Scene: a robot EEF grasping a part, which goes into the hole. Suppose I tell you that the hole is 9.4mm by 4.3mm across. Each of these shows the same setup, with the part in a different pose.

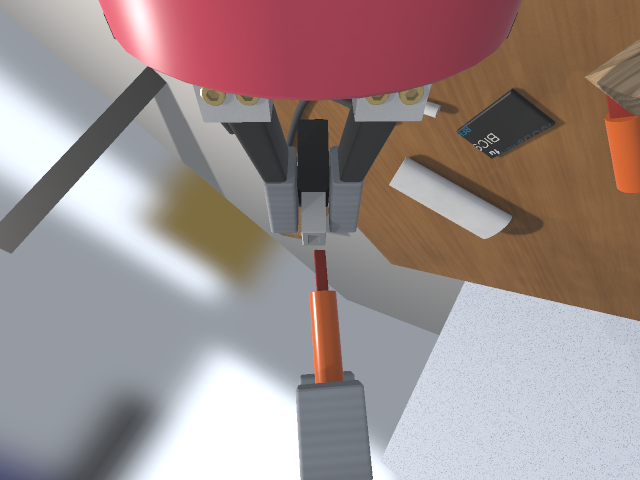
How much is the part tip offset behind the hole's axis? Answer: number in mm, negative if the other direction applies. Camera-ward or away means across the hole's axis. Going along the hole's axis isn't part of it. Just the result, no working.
1.1
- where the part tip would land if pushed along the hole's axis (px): x=319, y=240
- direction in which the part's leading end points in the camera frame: [-0.07, -0.97, 0.24]
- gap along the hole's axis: 4.4 mm

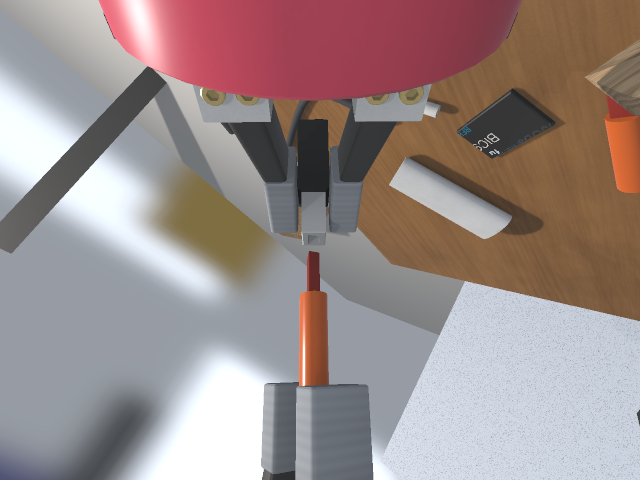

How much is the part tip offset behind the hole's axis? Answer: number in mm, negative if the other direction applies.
1.5
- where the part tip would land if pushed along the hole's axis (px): x=313, y=240
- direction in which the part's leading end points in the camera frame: [-0.01, -0.93, 0.36]
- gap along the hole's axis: 5.4 mm

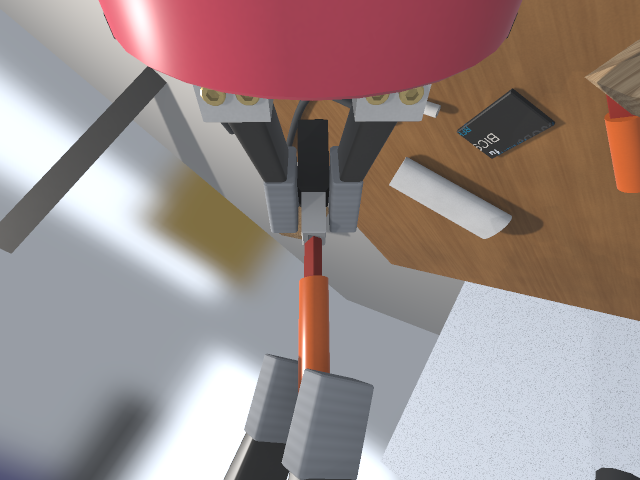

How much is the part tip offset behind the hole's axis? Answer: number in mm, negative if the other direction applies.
0.0
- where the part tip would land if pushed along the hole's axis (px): x=313, y=239
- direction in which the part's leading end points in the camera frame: [-0.01, -0.94, 0.33]
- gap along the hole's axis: 0.3 mm

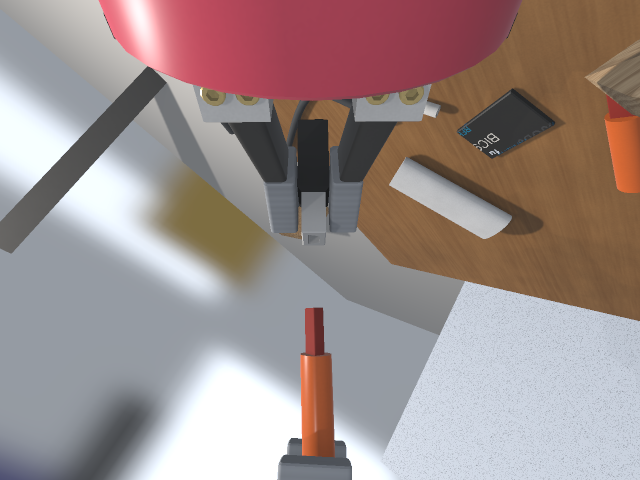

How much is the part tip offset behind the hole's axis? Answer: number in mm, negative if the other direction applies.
-2.2
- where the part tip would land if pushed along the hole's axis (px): x=313, y=237
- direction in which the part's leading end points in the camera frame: [-0.03, -0.98, 0.21]
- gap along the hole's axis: 24.9 mm

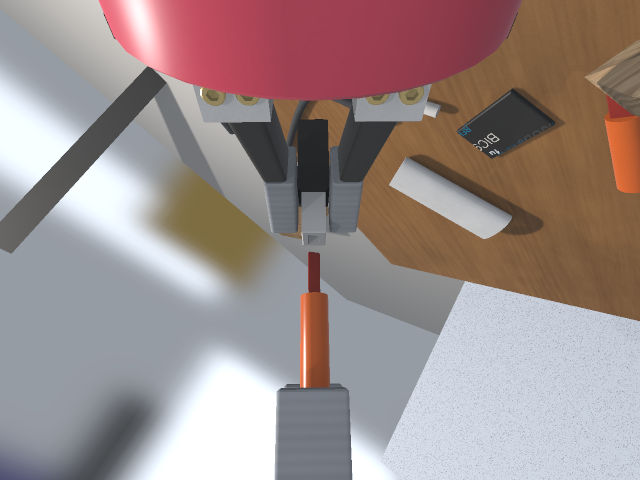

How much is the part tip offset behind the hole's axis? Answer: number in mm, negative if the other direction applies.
0.0
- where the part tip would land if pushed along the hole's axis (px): x=313, y=239
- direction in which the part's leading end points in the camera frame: [-0.01, -0.94, 0.34]
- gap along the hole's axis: 6.0 mm

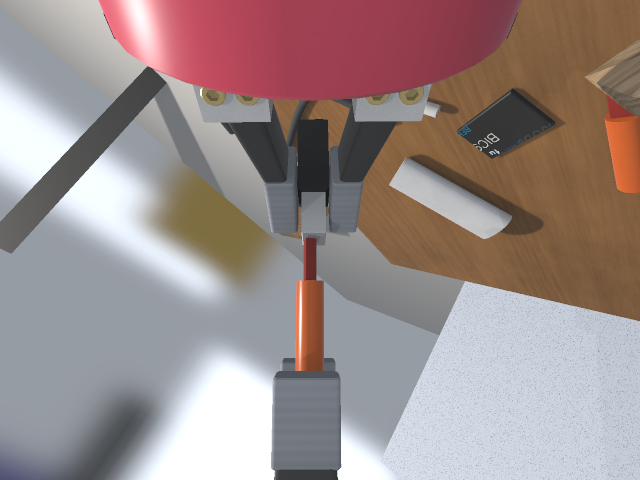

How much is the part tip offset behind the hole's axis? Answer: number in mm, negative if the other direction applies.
-2.5
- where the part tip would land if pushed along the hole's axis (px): x=310, y=237
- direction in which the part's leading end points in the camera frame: [0.00, -0.99, 0.16]
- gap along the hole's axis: 0.9 mm
